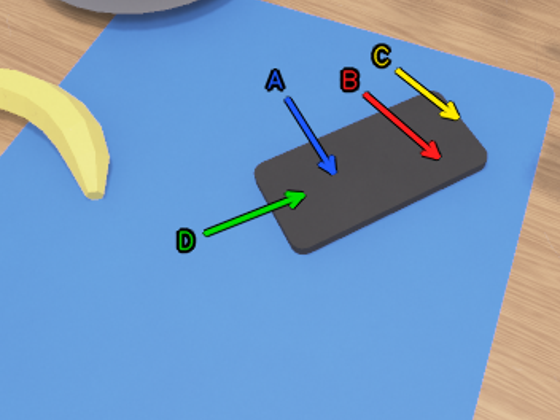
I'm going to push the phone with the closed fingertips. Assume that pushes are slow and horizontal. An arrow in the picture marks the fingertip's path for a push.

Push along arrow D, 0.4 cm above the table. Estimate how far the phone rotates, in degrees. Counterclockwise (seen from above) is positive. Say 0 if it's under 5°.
0

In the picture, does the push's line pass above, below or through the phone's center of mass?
Through it

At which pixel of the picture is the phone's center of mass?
[372, 166]

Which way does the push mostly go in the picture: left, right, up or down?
right
